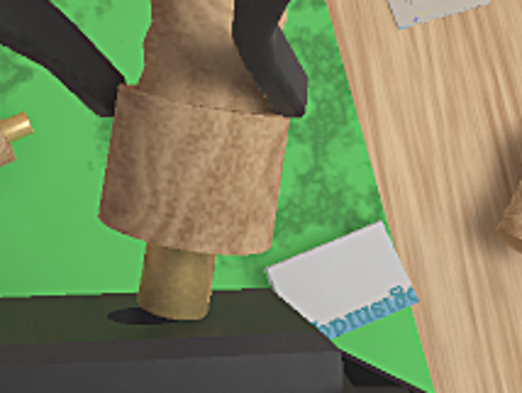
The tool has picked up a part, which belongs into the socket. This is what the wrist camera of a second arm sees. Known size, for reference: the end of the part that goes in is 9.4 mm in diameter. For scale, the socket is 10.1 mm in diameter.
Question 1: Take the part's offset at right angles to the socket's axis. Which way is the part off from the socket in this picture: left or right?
right
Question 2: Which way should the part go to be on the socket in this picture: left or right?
left
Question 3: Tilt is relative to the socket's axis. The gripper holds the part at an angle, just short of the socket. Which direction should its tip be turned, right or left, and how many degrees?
Right, 9 degrees
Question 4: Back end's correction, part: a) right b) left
b
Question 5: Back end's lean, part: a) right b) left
a
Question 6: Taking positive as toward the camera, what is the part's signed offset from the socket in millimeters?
+2.4 mm
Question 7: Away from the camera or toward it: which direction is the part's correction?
Away from the camera.
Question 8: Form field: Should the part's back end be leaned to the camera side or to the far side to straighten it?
The back end should be leaned 4° to the far side.
